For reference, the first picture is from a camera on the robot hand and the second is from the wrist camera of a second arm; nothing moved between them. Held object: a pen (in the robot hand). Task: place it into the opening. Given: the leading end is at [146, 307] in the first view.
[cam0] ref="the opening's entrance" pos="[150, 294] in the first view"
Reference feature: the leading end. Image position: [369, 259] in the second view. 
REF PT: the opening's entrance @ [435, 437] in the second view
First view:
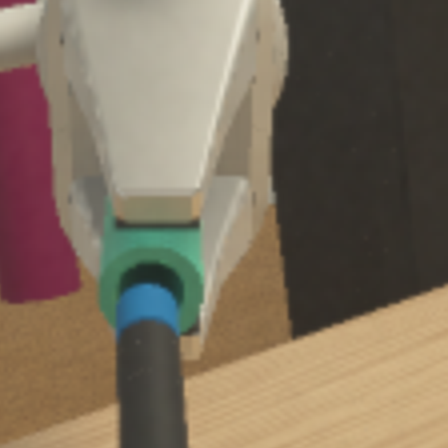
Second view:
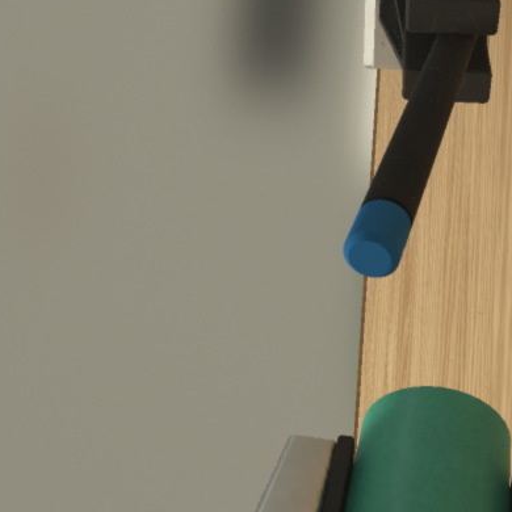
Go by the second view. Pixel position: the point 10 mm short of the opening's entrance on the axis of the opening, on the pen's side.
[443, 367]
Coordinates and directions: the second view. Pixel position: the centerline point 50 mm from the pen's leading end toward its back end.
[434, 95]
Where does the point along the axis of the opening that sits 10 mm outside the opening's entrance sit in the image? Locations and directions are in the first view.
[150, 324]
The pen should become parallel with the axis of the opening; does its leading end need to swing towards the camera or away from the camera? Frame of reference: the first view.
away
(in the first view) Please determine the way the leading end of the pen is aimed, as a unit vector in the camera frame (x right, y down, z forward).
[-0.04, -0.61, 0.79]
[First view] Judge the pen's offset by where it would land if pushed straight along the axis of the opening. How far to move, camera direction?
12 mm away from the camera.
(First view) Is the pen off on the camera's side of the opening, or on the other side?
the camera's side
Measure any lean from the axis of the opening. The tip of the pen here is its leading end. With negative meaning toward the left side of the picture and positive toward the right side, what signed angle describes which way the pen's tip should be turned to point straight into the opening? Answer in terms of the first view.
+3°
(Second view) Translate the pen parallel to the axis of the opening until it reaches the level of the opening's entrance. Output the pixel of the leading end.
[331, 422]
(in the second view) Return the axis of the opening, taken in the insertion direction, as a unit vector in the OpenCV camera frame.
[-0.12, 0.55, -0.83]
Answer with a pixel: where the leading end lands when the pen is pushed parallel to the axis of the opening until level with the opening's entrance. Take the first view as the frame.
[149, 223]
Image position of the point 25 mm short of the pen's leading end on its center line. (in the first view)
[152, 419]
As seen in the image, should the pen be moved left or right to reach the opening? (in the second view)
Right
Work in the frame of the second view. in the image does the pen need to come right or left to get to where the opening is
right
